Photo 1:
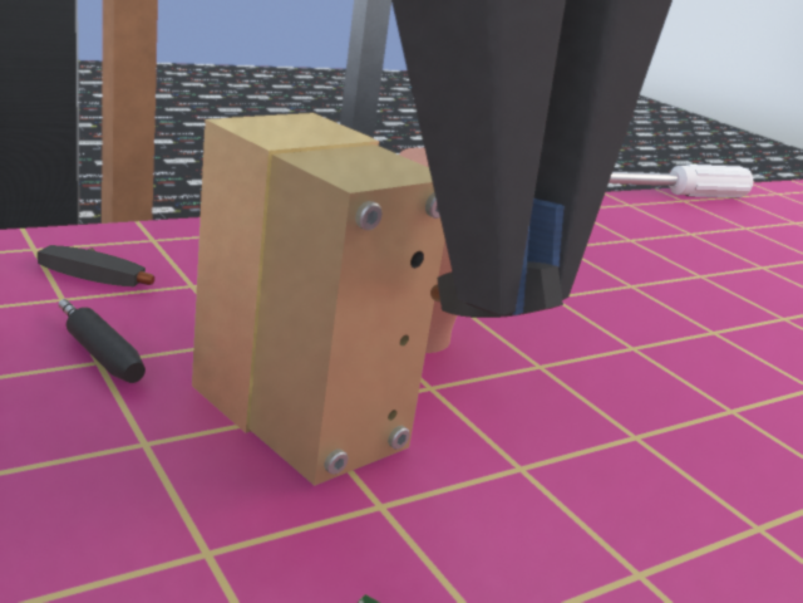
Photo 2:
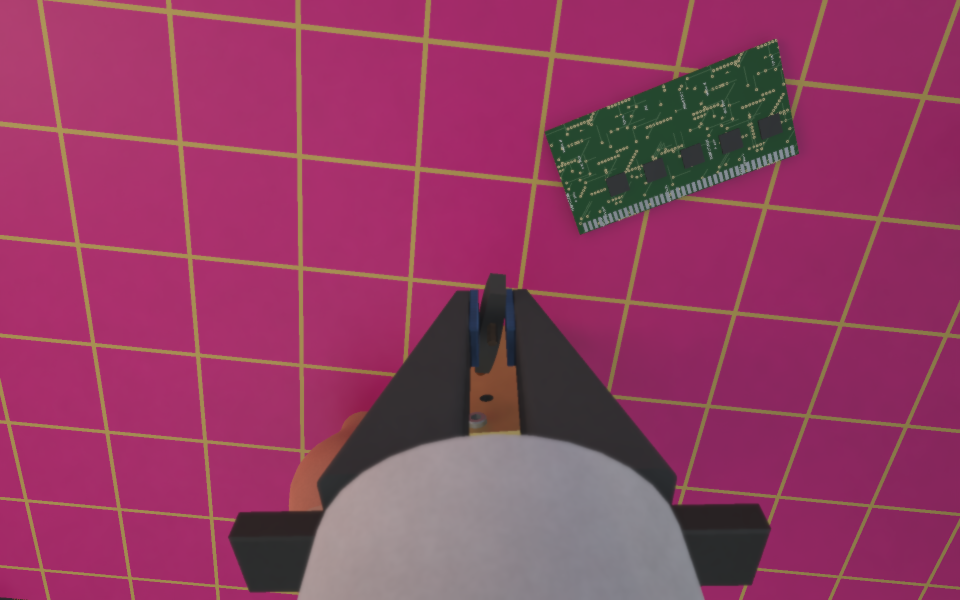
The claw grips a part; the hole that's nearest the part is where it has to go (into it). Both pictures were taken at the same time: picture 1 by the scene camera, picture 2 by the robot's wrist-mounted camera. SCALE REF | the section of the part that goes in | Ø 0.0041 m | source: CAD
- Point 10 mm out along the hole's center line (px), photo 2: (484, 370)

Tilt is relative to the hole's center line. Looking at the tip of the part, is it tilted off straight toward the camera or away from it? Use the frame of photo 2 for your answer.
Away

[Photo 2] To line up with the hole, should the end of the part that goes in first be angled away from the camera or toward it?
toward

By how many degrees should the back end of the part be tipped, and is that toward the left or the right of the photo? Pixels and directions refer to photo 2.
10°, toward the left.

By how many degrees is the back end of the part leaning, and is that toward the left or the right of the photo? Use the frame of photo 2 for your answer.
10°, toward the right.
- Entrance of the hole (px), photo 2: (486, 398)
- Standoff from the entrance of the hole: 6.0 mm

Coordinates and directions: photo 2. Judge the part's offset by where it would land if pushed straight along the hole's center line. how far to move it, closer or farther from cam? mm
closer, 6.6 mm
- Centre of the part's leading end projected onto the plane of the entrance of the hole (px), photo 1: (418, 283)
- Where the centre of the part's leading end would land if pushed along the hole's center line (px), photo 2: (481, 388)
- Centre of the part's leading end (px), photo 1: (435, 293)

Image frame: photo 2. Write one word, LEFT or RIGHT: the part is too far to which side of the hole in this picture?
LEFT

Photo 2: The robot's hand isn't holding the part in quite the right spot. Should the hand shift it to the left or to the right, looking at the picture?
It should shift it to the right.
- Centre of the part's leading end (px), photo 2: (480, 371)
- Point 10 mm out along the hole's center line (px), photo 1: (446, 275)
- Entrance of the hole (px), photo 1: (417, 259)
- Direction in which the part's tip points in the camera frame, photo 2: [-0.12, 0.66, 0.74]
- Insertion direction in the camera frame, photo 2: [0.08, 0.93, 0.36]
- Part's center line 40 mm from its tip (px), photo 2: (497, 289)
